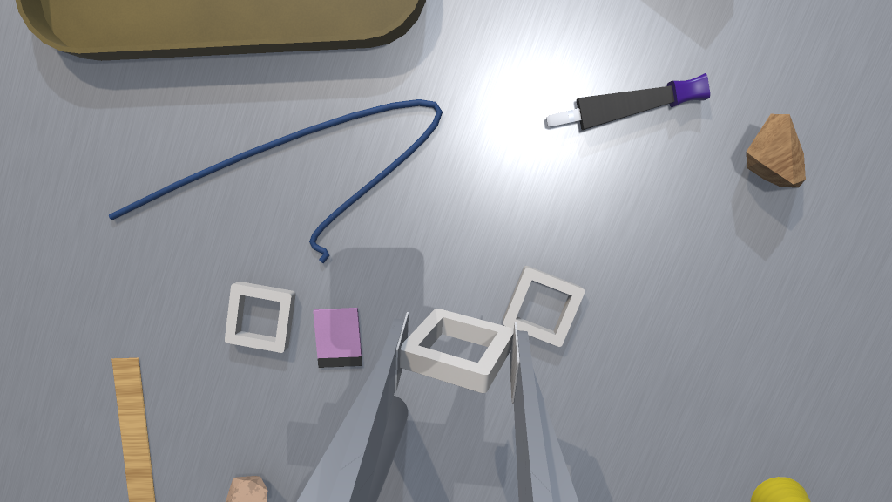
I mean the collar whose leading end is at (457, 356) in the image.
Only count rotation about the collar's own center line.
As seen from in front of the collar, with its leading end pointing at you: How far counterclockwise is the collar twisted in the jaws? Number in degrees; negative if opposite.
18
